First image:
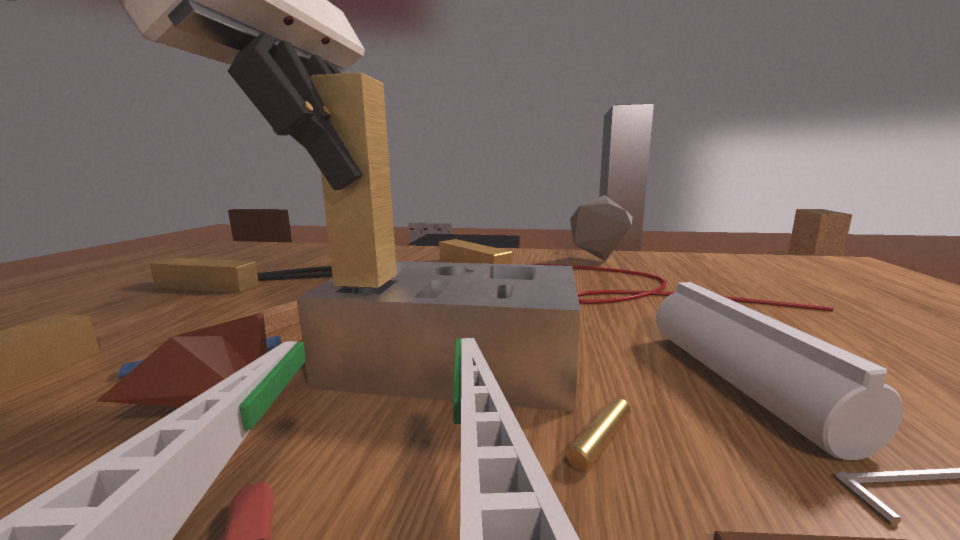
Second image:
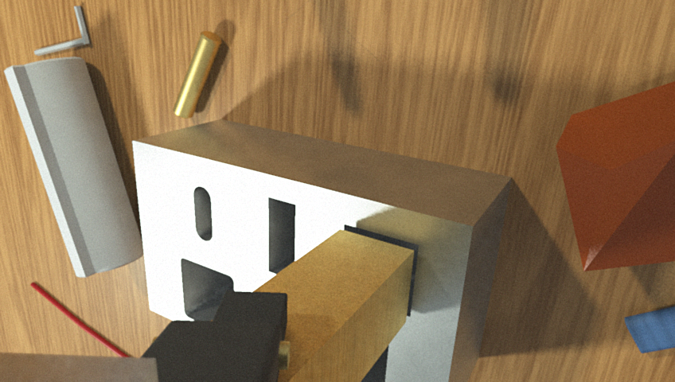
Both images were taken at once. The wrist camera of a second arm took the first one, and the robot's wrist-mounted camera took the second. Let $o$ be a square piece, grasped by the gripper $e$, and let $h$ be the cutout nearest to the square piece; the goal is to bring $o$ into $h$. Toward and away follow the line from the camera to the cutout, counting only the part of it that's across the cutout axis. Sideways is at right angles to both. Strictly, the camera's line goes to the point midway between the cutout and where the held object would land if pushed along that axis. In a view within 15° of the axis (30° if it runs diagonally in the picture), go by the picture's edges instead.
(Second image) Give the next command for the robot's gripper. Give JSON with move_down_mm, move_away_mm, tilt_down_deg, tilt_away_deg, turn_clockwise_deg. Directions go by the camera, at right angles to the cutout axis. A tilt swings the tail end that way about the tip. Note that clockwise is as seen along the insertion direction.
{"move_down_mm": -0.2, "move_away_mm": 0.1, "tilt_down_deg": 0, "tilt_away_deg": 0, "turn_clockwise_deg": 0}
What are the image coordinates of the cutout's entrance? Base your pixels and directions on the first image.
[367, 286]
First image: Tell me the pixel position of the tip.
[366, 281]
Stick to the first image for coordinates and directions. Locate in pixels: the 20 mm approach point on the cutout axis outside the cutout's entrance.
[364, 254]
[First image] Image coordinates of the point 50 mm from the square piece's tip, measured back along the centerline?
[359, 198]
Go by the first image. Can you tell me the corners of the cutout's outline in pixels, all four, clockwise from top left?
[333, 292], [356, 278], [398, 280], [380, 294]
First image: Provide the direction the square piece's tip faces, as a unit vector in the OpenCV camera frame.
[0.01, 0.97, 0.26]
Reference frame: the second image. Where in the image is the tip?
[373, 274]
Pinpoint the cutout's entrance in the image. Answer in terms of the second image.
[376, 270]
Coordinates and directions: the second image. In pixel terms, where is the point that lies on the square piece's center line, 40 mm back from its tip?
[312, 334]
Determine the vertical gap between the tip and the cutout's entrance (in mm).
3.2 mm
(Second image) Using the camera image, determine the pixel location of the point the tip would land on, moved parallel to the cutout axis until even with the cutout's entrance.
[377, 270]
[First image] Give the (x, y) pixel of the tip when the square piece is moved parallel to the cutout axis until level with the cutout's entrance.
[367, 286]
